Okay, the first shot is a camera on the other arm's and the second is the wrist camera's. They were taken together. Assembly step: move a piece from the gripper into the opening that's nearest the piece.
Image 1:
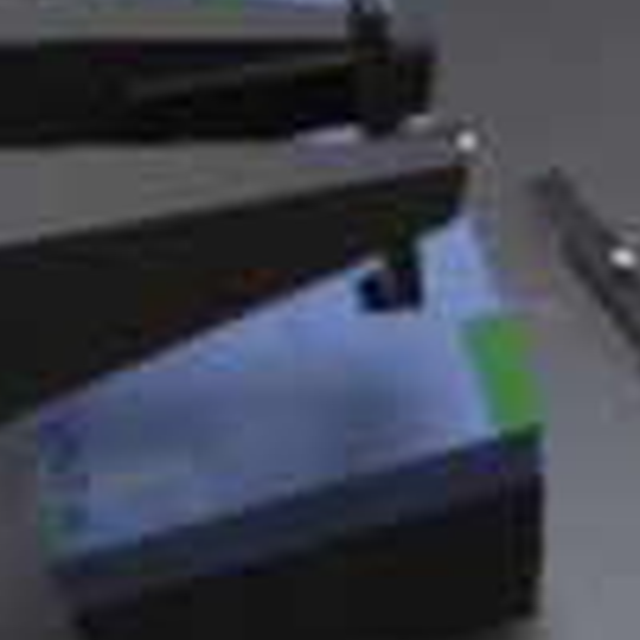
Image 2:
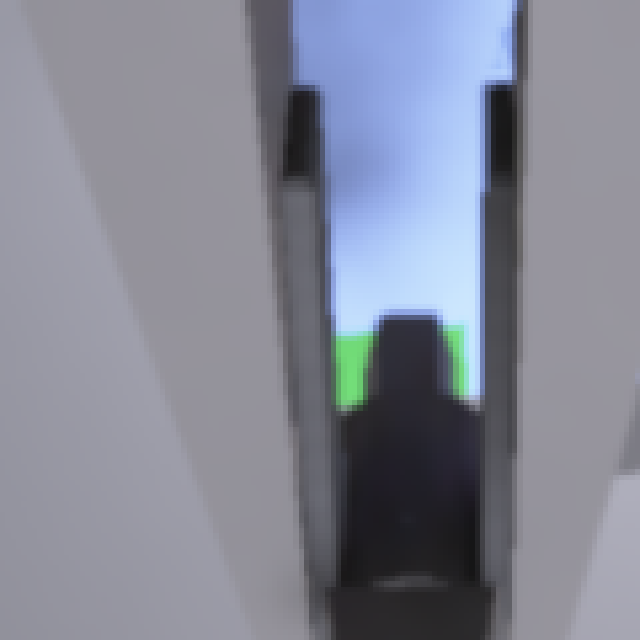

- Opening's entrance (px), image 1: (373, 293)
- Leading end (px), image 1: (405, 291)
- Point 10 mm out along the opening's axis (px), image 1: (366, 245)
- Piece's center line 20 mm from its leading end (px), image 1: (390, 179)
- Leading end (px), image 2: (409, 336)
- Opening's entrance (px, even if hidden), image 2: (554, 196)
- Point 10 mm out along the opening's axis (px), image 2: (562, 257)
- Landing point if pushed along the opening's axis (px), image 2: (408, 235)
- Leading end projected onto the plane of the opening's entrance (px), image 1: (413, 365)
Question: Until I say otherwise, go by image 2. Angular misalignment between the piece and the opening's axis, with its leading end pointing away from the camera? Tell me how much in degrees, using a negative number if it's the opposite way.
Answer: 1
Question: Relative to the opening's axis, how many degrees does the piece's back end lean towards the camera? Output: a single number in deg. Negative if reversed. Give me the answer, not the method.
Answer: 1
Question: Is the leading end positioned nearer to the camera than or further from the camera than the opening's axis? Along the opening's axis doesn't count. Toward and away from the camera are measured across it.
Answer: Further
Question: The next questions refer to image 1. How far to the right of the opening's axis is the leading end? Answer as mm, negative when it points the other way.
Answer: 3.4
